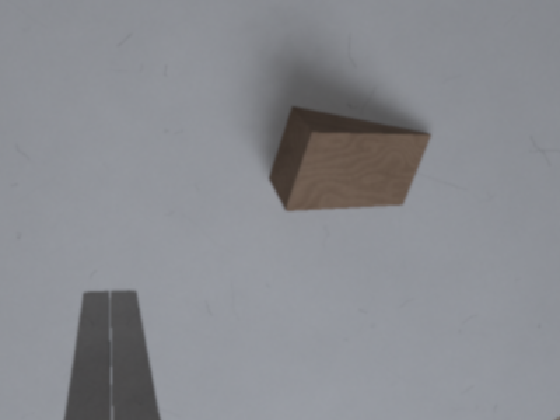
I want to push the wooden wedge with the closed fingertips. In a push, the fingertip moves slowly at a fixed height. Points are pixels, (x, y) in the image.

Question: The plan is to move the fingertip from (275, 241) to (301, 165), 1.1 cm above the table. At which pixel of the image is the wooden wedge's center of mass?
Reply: (336, 161)

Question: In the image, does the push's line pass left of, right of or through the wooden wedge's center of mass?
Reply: Left of it

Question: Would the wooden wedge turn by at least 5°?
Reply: Yes
